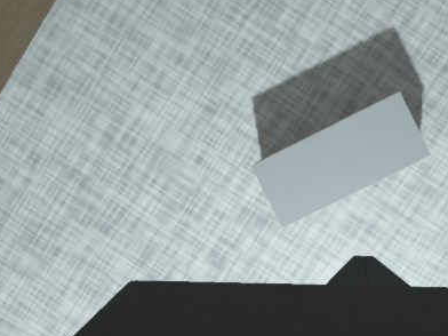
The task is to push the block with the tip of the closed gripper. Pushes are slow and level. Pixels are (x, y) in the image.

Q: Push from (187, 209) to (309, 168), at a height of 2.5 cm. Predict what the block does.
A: It slides along with almost no turn.
